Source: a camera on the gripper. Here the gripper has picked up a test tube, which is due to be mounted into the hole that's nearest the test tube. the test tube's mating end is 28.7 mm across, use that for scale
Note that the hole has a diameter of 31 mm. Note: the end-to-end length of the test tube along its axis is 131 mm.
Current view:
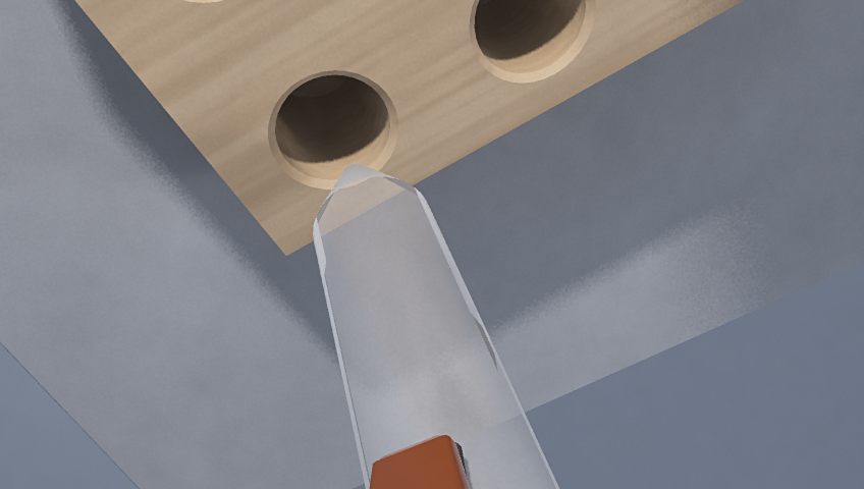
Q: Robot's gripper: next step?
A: Shift the test tube 0.18 cm to the left and 0.90 cm toward the viewer. Then guide it straight in.
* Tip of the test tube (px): [355, 175]
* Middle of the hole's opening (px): [334, 132]
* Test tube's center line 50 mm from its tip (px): [394, 292]
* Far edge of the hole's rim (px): [350, 180]
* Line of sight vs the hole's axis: 28 degrees
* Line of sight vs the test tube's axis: 31 degrees
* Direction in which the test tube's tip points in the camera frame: [-0.25, -0.57, 0.78]
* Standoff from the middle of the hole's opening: 0.92 cm
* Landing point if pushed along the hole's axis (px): [350, 159]
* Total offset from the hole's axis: 0.92 cm
